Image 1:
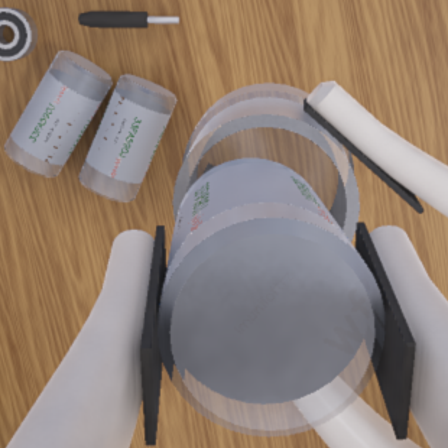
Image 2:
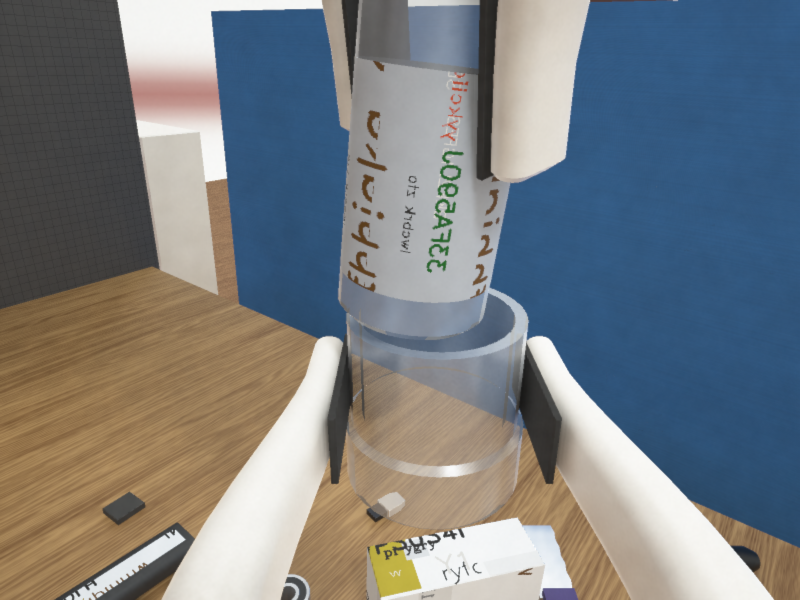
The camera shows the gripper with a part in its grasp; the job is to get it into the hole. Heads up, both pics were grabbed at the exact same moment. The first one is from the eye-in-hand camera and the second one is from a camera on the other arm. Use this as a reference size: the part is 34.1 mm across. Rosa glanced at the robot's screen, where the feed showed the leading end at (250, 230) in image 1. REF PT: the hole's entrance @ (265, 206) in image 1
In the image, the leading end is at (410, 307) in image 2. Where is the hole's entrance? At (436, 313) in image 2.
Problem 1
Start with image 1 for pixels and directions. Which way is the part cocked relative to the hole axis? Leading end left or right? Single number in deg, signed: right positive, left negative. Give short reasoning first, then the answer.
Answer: Leading end at (250, 230)
50 mm back along its center line: (265, 300)
If it were straight, that would be at (239, 321)
The difference has a component of 23.9 px right
At about 6.03 px/mm, that's 23.9 / 6.03 = 4.0 mm
Its rear end leans asin(4.0 / 50) = 5° that way, so its leading end points left
Answer: -5
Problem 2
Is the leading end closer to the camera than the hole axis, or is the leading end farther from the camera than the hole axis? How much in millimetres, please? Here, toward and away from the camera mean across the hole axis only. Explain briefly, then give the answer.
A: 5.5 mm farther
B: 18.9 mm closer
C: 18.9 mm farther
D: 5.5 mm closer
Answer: Image 1: leading end at (250, 230), hole at (265, 206)
Image 2: leading end at (410, 307), hole at (436, 313)
Let g be the gap along the axis, d the offset away from image 1's camera, and s the offset to the right in image 1
s ≈ -3.0 mm
In image 1 it looks 5.7 mm out along the axis: 0.27 g + 0.96 d + 0.03 s = 5.7
In image 2 it looks 1.1 mm out along the axis: 0.9 g - 0.29 d - 0.33 s = 1.1
Solving: g = 1.9 mm, d = 5.5 mm
Answer: A
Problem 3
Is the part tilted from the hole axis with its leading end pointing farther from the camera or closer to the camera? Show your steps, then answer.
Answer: If it were straight, the part would be seen about 18° from end-on
It's seen about 14° from end-on
Its rear end leans 18 - 14 = 4° closer to the camera, so its leading end points farther from the camera
Answer: farther
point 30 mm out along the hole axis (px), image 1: (263, 249)
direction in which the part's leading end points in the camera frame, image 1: [-0.03, -0.14, 0.99]
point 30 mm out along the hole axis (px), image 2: (440, 187)
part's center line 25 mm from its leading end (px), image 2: (424, 204)
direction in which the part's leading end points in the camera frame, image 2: [-0.11, 0.90, 0.43]
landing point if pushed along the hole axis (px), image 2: (410, 314)
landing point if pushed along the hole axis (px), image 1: (250, 228)
